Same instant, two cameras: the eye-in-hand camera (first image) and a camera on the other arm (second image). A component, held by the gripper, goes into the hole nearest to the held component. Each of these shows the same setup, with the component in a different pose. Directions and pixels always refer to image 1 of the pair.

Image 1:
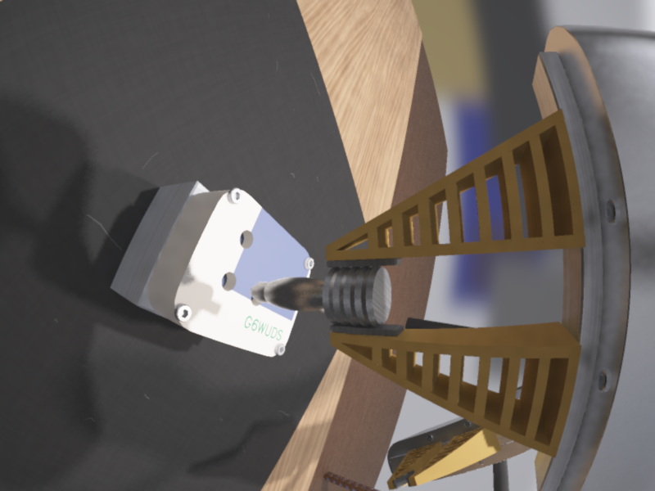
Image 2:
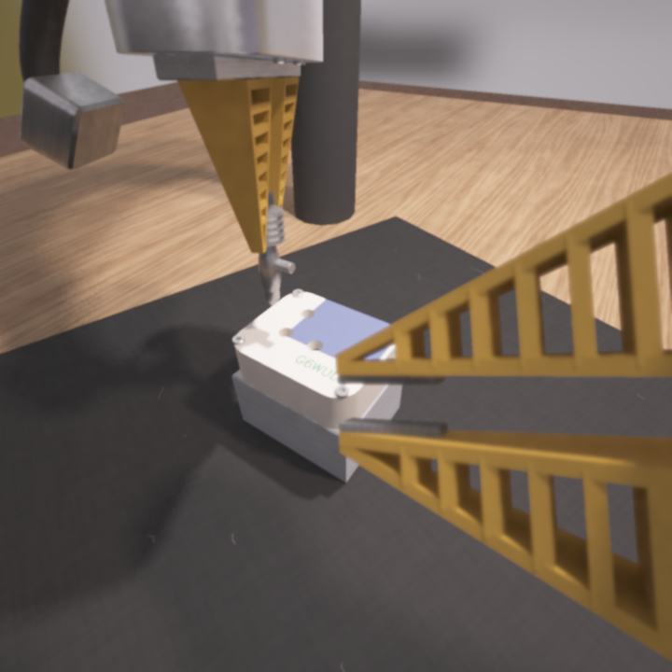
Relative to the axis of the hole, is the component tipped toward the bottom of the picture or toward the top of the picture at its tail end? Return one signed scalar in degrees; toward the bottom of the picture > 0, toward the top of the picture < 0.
-8
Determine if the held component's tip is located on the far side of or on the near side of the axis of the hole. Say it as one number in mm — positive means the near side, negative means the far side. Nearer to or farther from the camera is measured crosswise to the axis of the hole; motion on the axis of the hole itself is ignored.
+4.4
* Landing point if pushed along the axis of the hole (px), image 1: [220, 283]

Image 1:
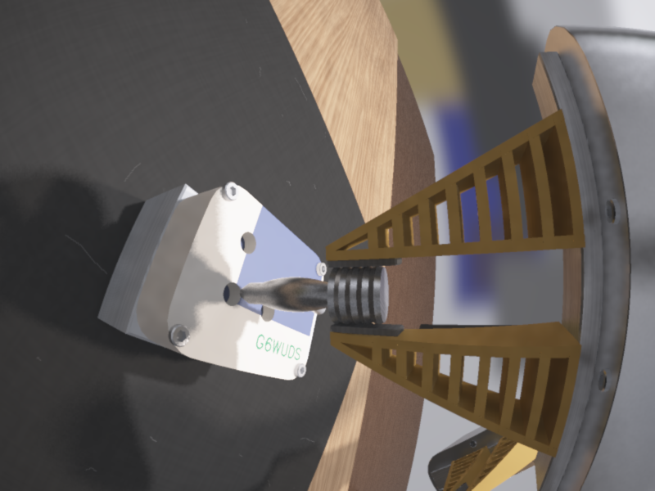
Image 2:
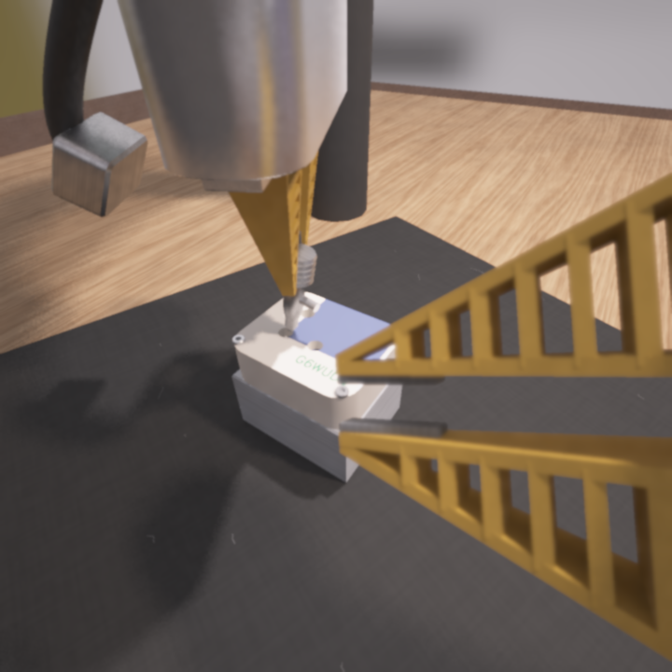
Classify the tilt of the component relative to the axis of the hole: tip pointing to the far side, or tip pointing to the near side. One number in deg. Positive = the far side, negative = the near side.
-10
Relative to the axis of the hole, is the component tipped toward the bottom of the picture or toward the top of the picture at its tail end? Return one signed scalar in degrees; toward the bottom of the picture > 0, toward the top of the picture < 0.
-1
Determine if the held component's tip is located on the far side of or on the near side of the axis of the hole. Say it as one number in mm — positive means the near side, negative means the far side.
-2.9
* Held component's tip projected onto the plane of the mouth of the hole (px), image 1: [238, 292]

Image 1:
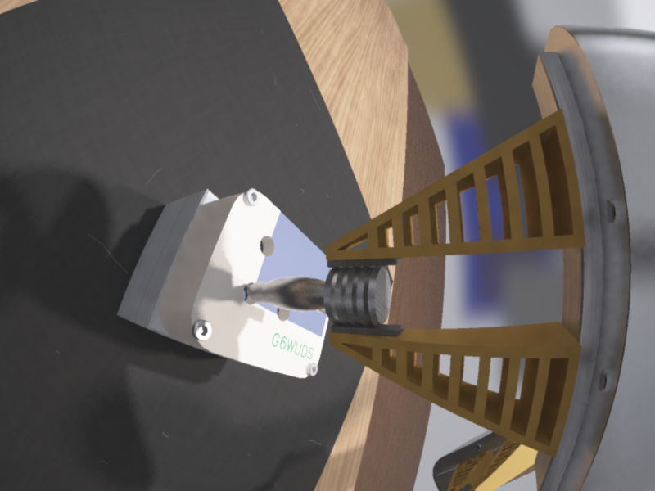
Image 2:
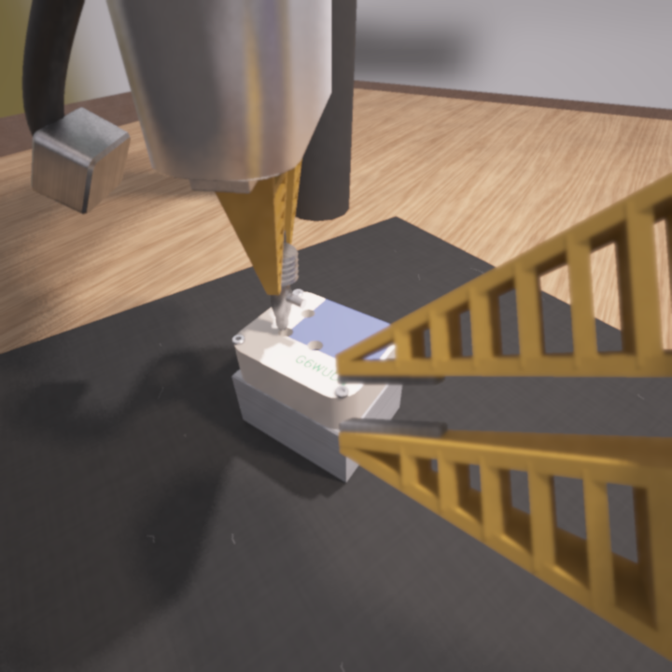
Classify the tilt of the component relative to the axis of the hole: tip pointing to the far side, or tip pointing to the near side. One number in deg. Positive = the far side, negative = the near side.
-4
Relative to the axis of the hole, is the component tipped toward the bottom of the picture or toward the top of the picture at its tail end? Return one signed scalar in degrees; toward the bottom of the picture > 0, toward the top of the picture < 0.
0
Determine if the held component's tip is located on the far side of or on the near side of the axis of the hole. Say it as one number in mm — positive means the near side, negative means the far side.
+2.0
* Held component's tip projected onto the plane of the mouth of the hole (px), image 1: [247, 291]
